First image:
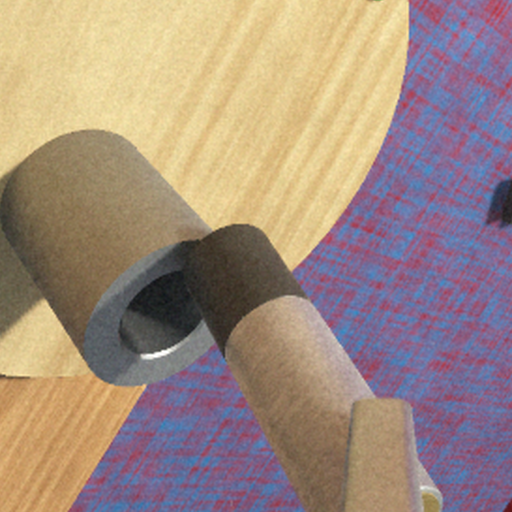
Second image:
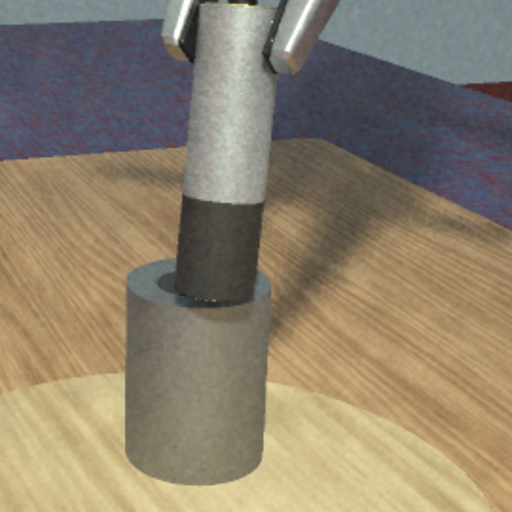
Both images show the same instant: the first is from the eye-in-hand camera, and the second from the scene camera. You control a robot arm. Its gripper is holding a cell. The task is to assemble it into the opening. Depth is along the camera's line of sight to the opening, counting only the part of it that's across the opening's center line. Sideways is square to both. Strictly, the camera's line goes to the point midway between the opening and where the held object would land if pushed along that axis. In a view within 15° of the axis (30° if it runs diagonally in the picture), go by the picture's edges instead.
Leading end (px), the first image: (226, 260)
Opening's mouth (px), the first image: (168, 314)
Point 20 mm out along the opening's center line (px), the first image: (234, 400)
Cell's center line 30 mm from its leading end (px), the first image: (313, 404)
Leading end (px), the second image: (213, 292)
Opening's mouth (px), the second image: (198, 281)
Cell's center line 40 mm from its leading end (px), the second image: (236, 65)
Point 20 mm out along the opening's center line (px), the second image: (201, 178)
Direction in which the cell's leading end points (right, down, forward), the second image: [-0.08, 0.98, 0.20]
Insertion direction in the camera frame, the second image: [0.00, 0.95, 0.32]
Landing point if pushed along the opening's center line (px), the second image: (213, 305)
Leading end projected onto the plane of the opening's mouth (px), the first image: (218, 251)

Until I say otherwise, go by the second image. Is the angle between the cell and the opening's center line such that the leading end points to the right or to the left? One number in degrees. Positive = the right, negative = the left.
-3.7

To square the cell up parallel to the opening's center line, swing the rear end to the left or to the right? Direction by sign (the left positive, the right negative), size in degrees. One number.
+3.7

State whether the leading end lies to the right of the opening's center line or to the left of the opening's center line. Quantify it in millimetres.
Right, 2.9 mm

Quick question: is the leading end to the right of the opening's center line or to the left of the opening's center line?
Right

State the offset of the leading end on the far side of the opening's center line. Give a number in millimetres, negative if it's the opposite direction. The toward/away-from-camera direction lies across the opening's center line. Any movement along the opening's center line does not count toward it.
-12.0

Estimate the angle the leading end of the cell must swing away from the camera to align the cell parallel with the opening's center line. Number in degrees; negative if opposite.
+7.9

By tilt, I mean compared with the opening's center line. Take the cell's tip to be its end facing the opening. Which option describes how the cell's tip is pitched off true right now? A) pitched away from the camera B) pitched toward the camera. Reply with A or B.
B
